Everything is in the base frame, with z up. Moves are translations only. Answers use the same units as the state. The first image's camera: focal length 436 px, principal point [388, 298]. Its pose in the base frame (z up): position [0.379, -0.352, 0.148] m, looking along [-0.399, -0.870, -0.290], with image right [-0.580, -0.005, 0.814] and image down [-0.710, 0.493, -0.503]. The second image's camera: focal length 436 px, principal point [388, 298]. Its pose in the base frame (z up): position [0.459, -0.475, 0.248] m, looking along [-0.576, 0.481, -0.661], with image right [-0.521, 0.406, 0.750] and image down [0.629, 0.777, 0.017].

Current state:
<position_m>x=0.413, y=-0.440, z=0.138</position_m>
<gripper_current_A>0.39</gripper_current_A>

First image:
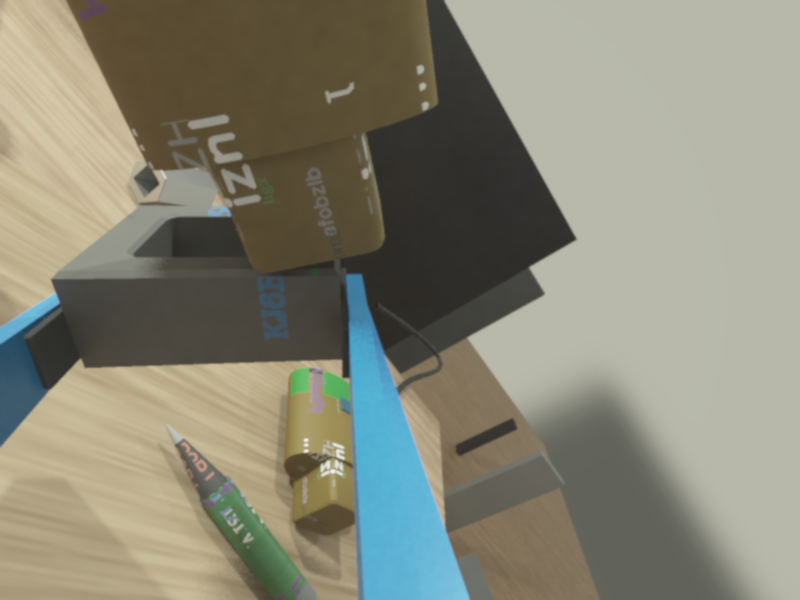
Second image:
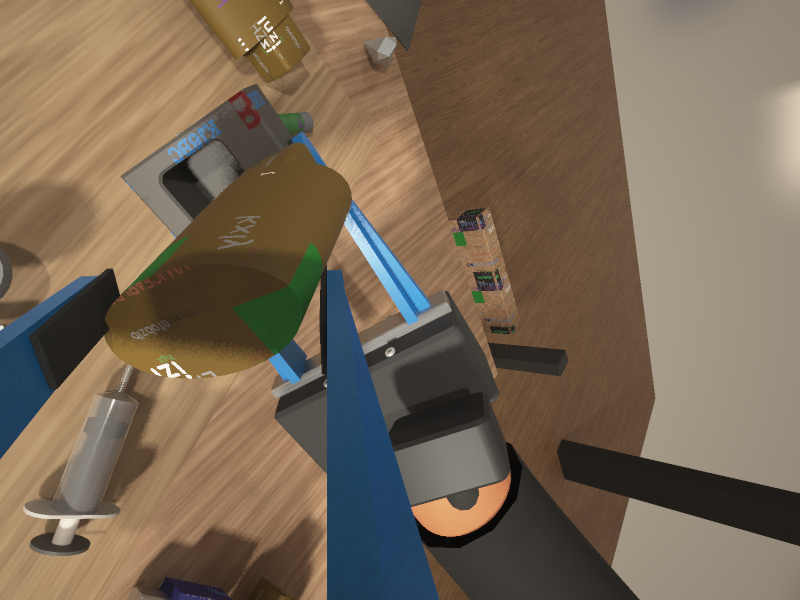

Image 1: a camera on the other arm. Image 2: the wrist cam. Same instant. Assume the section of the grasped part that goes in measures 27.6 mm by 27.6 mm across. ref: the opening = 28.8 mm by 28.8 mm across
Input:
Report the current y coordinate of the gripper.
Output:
-0.440 m
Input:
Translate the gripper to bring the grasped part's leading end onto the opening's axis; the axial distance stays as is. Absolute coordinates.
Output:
x=0.431, y=-0.450, z=0.115
